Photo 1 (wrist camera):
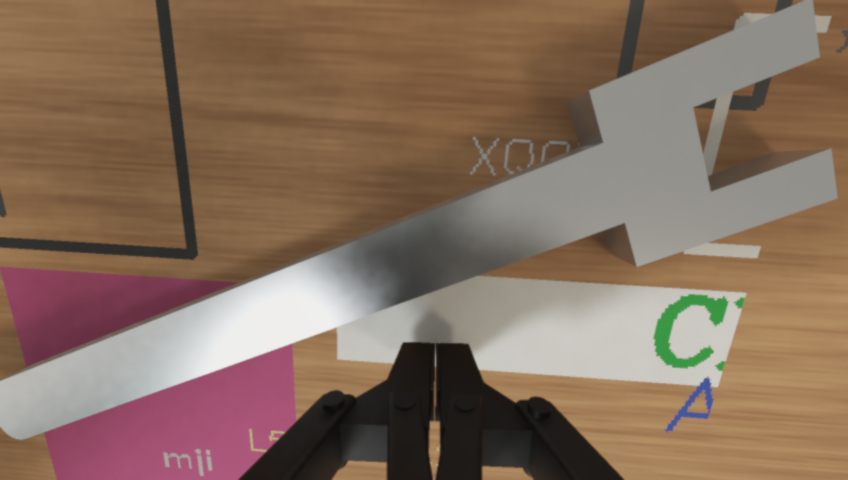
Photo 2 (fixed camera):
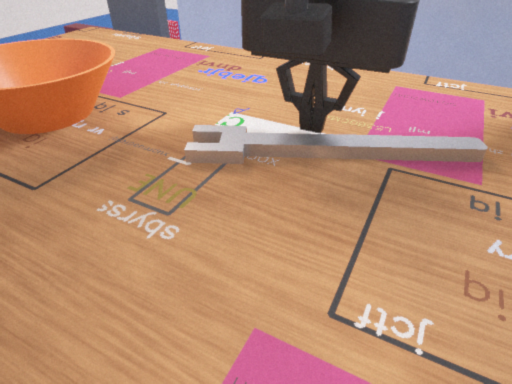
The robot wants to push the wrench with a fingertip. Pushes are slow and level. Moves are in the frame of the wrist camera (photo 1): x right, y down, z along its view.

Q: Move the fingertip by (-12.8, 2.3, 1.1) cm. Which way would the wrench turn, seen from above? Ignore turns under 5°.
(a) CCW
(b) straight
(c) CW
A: b

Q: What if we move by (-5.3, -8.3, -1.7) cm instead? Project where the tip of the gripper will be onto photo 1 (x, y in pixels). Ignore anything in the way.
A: (219, 41)

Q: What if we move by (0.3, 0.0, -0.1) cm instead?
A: (446, 358)
